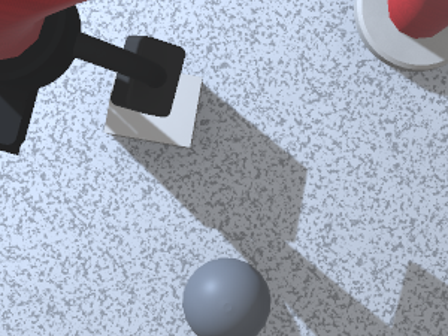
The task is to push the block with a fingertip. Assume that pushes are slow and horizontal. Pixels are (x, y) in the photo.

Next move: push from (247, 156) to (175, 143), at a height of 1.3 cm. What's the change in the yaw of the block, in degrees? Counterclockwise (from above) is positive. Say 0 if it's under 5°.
-12
